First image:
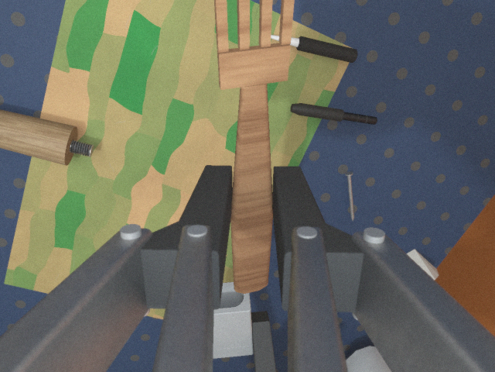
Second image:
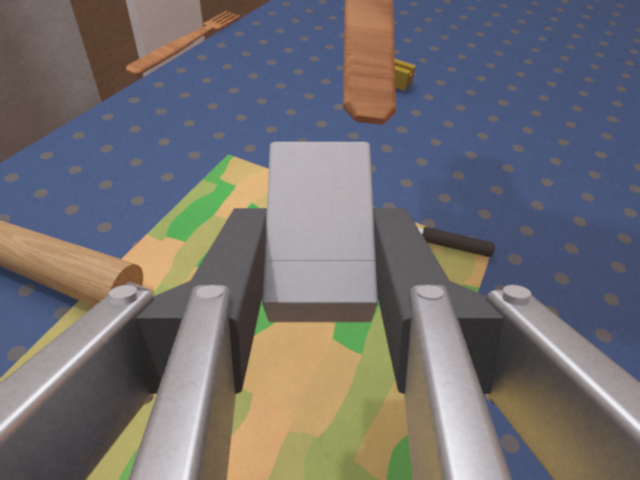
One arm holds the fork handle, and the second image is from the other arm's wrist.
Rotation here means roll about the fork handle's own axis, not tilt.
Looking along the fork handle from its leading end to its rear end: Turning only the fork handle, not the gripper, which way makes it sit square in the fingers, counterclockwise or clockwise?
counterclockwise

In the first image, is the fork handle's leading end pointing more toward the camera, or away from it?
away

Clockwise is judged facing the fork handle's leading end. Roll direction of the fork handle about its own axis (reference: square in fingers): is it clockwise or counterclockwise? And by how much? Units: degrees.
clockwise, 15.6°

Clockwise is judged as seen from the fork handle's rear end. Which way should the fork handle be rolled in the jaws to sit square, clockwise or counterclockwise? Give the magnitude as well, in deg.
clockwise, 15.6°
